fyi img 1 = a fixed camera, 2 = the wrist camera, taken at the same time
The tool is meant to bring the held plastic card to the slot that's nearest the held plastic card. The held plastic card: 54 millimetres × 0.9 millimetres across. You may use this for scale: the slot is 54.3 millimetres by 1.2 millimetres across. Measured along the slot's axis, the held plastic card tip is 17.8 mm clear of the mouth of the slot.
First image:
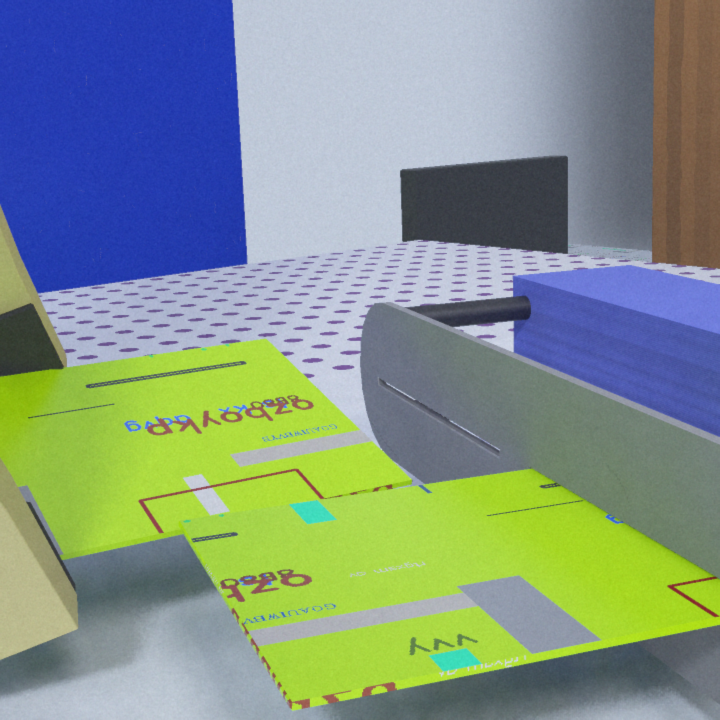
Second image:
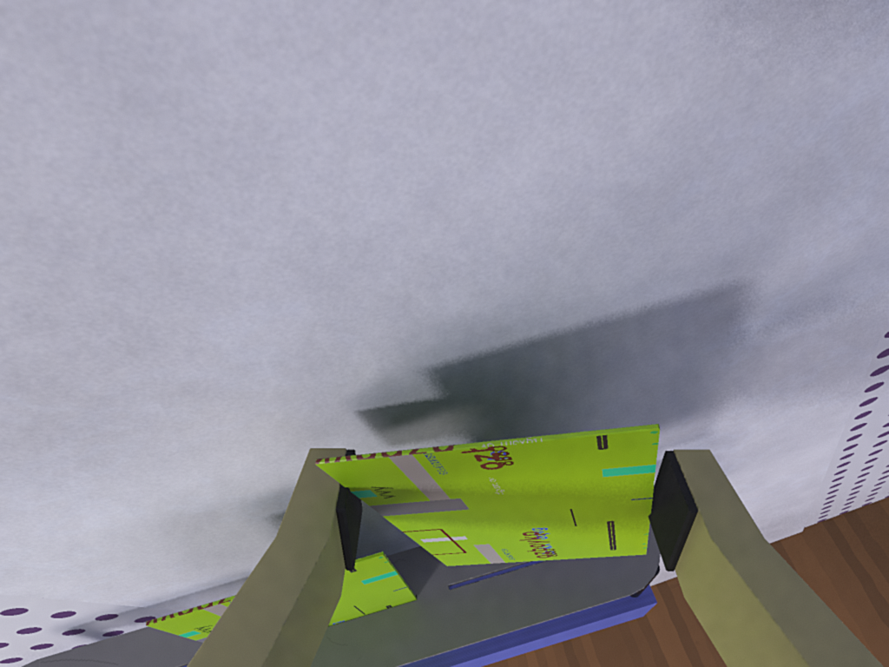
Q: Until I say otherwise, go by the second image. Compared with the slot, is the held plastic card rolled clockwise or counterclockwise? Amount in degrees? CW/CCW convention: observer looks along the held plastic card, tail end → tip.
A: clockwise, 15°
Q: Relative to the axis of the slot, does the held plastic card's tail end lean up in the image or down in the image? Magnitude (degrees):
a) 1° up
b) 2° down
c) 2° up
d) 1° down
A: b
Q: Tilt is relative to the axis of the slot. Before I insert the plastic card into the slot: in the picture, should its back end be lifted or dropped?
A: Lifted
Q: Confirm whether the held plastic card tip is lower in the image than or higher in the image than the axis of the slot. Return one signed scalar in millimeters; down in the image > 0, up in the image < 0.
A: 3.6
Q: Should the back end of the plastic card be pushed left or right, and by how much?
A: Right, 9°
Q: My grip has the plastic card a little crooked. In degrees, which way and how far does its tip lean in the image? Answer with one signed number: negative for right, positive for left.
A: -9°
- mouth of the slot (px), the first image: [431, 413]
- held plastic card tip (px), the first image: [332, 403]
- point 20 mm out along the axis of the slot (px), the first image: [321, 427]
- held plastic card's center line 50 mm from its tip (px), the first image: [36, 455]
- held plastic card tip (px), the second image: [543, 558]
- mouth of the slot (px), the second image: [535, 561]
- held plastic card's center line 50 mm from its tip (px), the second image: [513, 508]
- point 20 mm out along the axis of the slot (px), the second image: [537, 543]
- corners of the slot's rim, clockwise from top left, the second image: [452, 584], [616, 534], [618, 538], [453, 588]
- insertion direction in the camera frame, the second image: [0.10, 0.56, 0.82]
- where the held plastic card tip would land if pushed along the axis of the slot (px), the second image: [541, 573]
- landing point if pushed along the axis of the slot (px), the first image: [430, 392]
